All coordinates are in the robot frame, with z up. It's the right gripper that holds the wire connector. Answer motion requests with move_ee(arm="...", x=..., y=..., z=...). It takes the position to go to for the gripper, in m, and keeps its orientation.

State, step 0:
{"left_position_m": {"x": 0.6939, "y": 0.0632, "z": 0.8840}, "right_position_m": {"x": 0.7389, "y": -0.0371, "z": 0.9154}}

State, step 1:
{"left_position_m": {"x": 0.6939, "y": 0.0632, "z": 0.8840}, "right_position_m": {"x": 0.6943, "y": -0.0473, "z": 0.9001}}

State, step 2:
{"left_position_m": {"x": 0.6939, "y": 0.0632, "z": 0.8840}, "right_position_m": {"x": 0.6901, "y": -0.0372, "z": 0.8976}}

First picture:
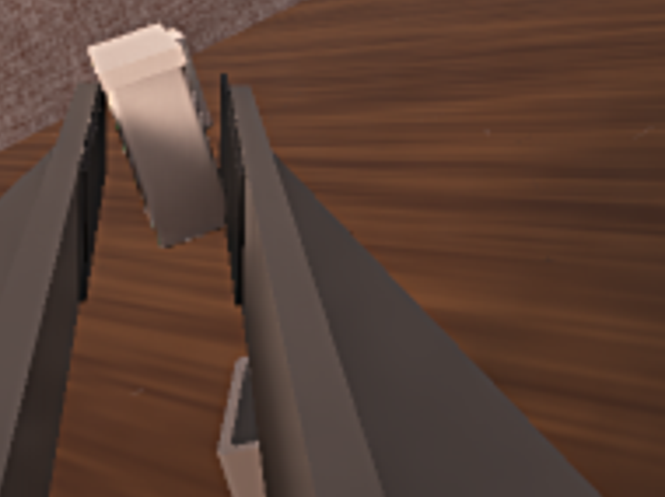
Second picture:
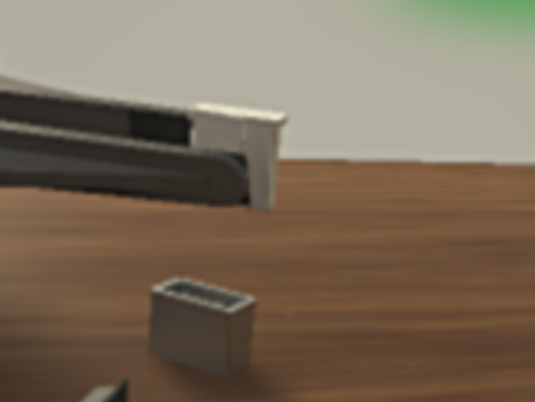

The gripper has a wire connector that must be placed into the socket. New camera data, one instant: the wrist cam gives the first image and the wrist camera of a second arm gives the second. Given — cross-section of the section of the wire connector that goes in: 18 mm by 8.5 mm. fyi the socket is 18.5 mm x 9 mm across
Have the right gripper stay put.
move_ee(arm="right", x=0.6901, y=-0.0372, z=0.8976)
